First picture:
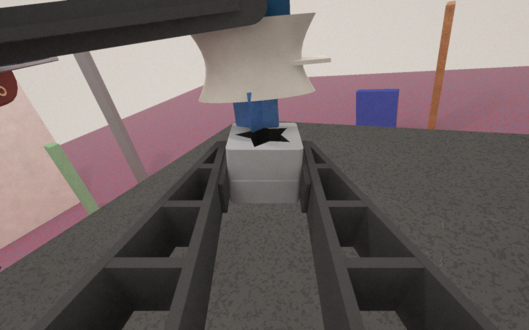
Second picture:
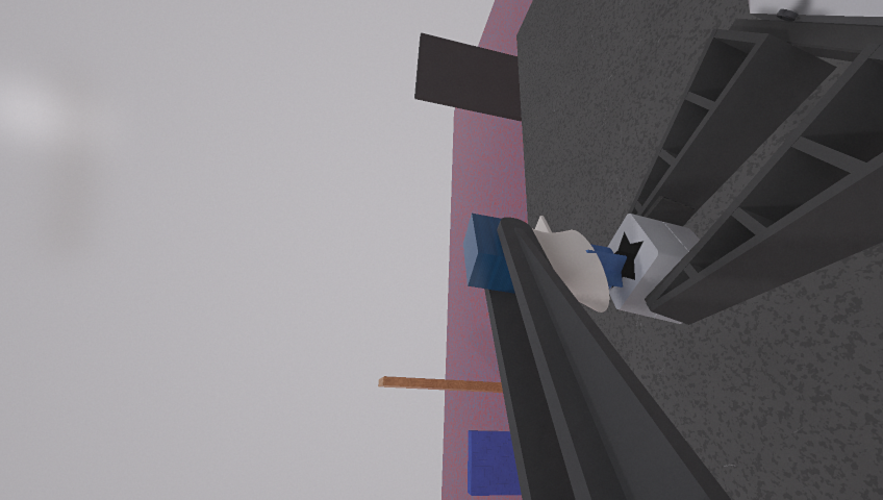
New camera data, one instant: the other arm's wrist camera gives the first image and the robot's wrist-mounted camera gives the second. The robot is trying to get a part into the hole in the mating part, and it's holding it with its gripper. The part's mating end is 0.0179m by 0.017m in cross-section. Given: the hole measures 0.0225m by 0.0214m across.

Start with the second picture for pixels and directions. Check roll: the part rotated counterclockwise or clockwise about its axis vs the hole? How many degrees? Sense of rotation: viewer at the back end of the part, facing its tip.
1° counterclockwise

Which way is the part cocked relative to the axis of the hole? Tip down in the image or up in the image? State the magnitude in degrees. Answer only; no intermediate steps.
4° up

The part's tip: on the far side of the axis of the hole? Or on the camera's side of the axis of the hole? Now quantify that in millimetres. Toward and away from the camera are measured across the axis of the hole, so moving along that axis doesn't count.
0.5 mm to the far side

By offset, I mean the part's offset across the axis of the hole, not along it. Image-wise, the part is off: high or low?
Low

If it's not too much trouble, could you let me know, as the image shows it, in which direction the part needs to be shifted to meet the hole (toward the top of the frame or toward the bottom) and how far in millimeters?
Toward the top of the frame, 5.0 mm

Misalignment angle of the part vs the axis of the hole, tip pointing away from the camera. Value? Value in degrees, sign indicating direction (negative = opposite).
+3
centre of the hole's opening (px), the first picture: (264, 134)
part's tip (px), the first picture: (259, 124)
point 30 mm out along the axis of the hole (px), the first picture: (264, 52)
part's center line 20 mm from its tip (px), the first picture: (254, 72)
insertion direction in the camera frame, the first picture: [0.00, 0.86, 0.50]
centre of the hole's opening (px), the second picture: (623, 260)
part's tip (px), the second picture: (612, 271)
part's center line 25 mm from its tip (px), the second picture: (548, 260)
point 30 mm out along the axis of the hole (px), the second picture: (545, 241)
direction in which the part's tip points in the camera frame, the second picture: [0.98, 0.16, 0.12]
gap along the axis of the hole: 2.5 mm
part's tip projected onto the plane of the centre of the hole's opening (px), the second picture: (619, 272)
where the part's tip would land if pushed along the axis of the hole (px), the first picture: (259, 130)

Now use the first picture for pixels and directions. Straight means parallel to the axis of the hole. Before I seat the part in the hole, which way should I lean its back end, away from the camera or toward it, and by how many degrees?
Toward the camera, by 2 degrees.
